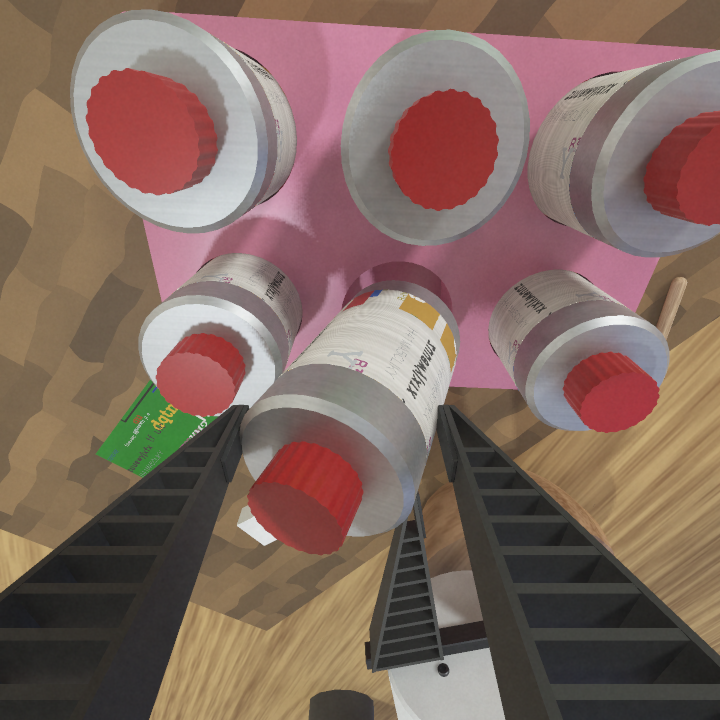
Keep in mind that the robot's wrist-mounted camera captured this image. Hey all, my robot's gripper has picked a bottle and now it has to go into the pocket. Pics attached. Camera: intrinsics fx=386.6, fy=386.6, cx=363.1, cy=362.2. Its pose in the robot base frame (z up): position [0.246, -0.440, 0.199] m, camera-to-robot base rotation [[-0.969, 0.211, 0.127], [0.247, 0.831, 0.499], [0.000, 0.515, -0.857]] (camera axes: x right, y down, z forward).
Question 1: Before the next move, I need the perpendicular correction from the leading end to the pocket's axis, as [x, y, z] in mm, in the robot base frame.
[0.0, 0.3, 0.0]

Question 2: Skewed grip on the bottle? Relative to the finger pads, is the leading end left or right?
Right

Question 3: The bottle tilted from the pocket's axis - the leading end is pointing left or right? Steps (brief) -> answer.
Leading end at (400, 335)
50 mm back along its center line: (352, 417)
If it were straight, that would be at (414, 418)
The difference has a component of 61.4 px left
At about 3.58 px/mm, that's 61.4 / 3.58 = 17.2 mm
Its rear end leans asin(17.2 / 50) = 20° that way, so its leading end points right
Answer: Right

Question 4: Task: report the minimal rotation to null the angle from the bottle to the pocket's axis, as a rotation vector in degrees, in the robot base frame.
[-2, -20, 0]

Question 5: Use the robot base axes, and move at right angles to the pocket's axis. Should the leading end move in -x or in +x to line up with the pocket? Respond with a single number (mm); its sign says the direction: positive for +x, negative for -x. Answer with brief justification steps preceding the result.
Move right ≈ 0.0 mm, along [-1.00, 0.04, 0.00]
Move away from the camera ≈ 0.3 mm, along [0.04, 1.00, 0.00]
x: 0.0 × -1.0 + 0.3 × 0.04 = 0.0 mm
Answer: 0.0

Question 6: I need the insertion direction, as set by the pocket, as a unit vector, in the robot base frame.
[0.00, 0.00, -1.00]
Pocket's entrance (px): (396, 316)
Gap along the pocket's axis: 18.6 mm
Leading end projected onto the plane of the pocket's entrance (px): (396, 315)
